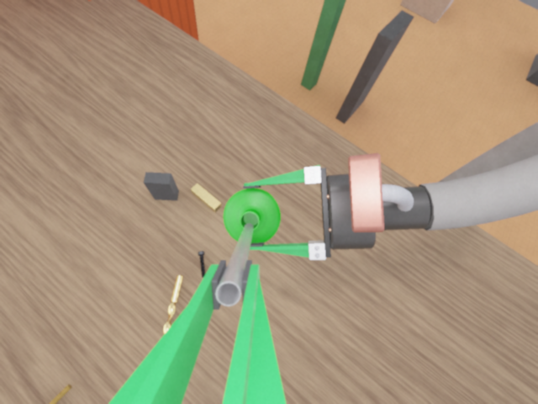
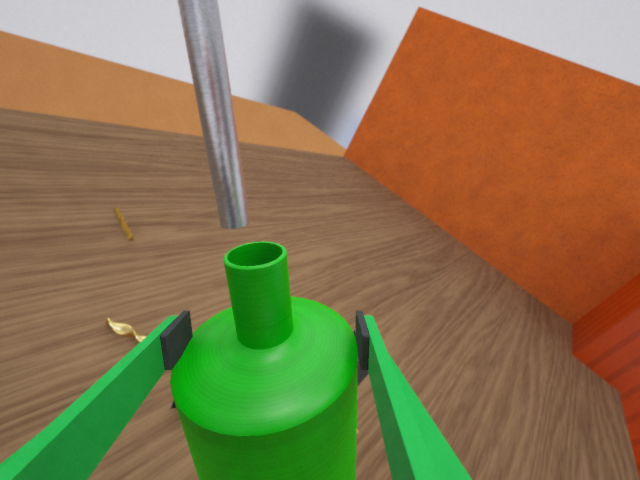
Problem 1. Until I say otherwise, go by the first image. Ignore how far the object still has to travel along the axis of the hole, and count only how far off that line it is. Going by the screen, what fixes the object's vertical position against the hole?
Bring it higher
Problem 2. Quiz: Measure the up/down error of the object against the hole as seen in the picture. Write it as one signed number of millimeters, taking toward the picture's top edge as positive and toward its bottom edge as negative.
-5 mm
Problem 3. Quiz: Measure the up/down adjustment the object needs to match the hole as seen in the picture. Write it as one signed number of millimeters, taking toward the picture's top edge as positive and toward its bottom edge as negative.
+5 mm
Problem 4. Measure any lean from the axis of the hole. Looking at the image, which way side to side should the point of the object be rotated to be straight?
Right
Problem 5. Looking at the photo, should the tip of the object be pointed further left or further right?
It should be pointed further right.
